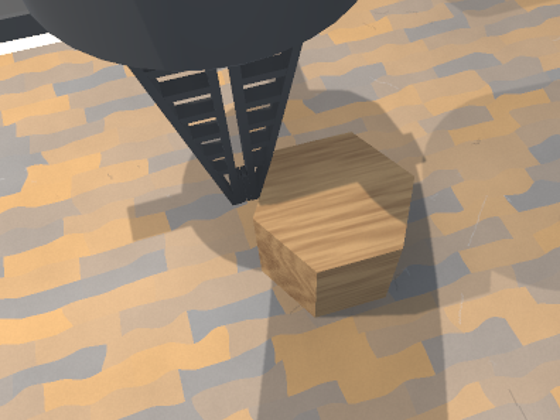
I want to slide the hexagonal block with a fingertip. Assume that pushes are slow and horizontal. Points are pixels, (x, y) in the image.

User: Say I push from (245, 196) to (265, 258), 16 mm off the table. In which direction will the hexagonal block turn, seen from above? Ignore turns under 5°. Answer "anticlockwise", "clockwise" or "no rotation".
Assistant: anticlockwise

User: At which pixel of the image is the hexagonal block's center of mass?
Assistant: (332, 227)

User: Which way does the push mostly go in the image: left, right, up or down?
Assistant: down
